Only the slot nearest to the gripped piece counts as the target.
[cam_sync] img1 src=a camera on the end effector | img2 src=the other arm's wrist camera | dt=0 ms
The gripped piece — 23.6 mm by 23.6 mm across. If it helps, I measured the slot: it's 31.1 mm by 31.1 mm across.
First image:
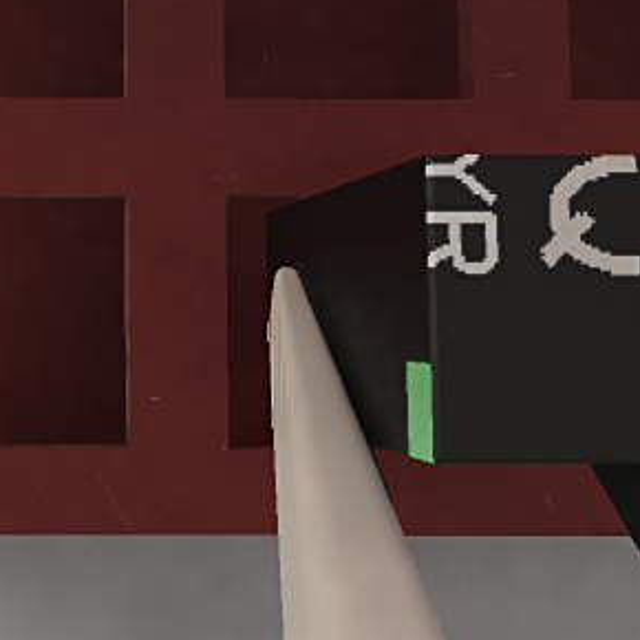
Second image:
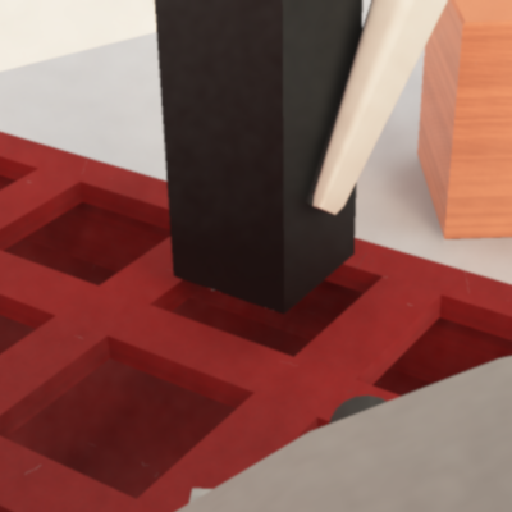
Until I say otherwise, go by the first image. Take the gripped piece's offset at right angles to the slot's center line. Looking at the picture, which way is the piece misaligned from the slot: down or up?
Up
